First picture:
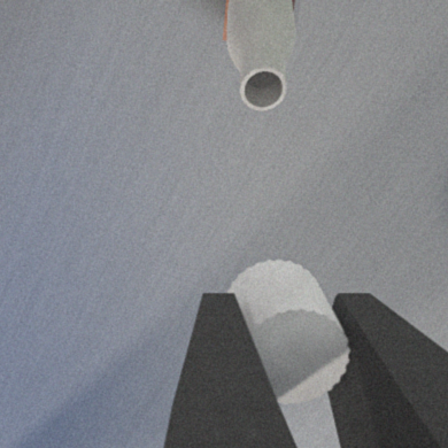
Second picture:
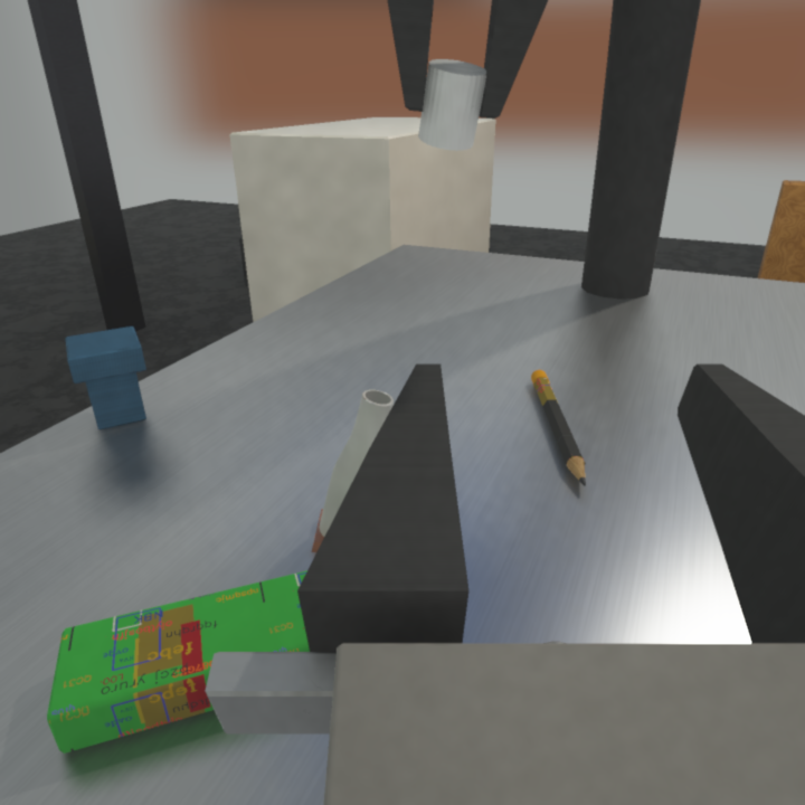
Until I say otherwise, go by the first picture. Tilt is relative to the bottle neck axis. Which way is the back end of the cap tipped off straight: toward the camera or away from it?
The back end is tipped toward the camera.
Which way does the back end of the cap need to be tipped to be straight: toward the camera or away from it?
The back end needs to be tipped away from the camera.
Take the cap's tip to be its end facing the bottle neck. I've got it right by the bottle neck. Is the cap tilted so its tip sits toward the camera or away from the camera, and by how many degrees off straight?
Tip away from the camera, 12°
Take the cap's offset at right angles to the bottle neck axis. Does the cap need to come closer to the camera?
Yes.
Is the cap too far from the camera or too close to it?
Too far from the camera, by 1 mm.
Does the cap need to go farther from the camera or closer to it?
Closer to the camera, by 1 mm.
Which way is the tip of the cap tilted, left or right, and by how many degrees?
Left, 8 degrees
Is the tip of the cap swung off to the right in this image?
No.
